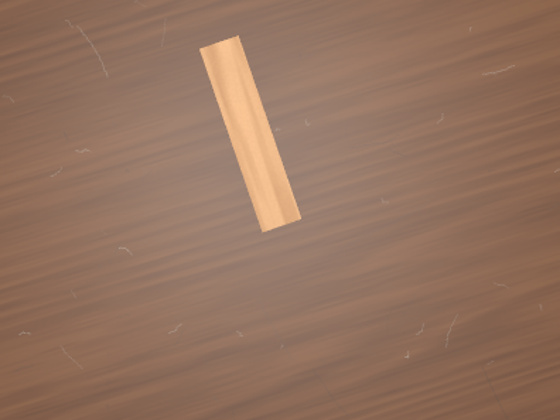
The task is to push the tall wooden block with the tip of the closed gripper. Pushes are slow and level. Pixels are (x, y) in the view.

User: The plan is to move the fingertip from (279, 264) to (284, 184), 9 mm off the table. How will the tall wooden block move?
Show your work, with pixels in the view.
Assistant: In the view, it goes mostly up.
The center of mass is at (251, 139).
The push's line passes right of the center of mass.
Pushing up, right of the center of mass, turns it counterclockwise.
Answer: It slides, and turns counterclockwise by about 10° (seen from above).
